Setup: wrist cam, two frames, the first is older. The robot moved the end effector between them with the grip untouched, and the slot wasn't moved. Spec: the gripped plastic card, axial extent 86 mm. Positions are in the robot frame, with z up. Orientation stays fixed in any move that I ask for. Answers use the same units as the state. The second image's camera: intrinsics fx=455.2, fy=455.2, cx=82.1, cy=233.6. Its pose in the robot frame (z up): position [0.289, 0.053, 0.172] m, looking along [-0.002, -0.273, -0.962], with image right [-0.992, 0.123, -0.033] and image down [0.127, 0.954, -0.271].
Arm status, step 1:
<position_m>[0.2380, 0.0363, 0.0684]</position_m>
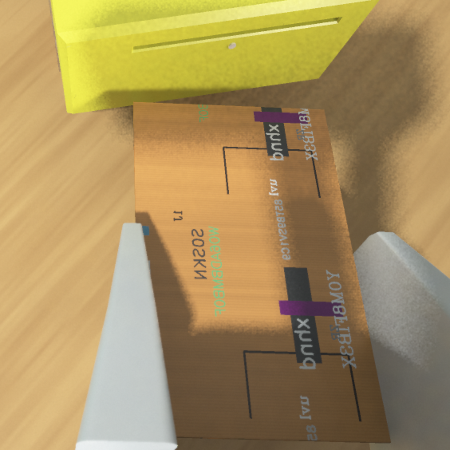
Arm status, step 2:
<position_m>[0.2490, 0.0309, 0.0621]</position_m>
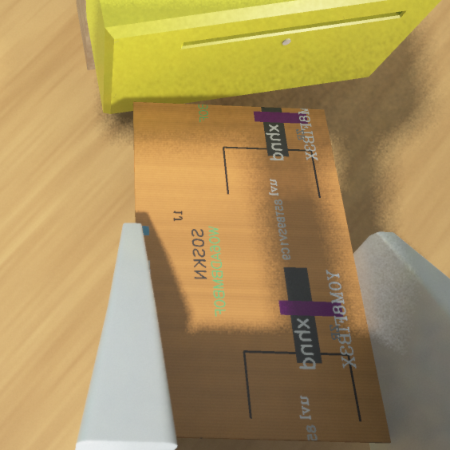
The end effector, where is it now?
[0.2490, 0.0309, 0.0621]
